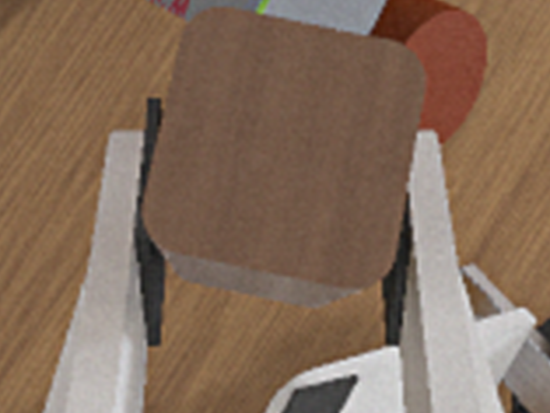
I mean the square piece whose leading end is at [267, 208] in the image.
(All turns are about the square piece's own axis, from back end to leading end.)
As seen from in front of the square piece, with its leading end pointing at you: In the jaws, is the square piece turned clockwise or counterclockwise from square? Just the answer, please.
counterclockwise
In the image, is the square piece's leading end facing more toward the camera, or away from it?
away
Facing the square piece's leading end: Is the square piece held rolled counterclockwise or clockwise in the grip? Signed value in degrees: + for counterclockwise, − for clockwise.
+12
